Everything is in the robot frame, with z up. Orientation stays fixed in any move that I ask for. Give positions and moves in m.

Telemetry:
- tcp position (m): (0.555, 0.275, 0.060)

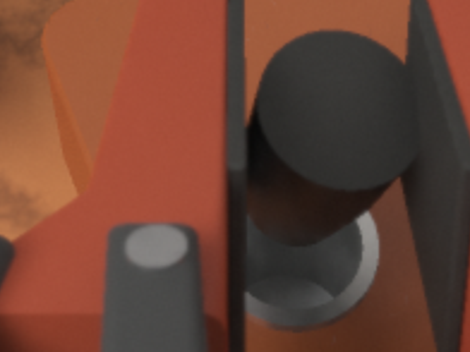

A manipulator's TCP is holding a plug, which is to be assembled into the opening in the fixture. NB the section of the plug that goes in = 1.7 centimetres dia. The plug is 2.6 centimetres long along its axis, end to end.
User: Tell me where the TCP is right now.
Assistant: (0.555, 0.275, 0.060)
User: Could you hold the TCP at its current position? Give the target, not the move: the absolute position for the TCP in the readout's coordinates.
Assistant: (0.555, 0.275, 0.060)
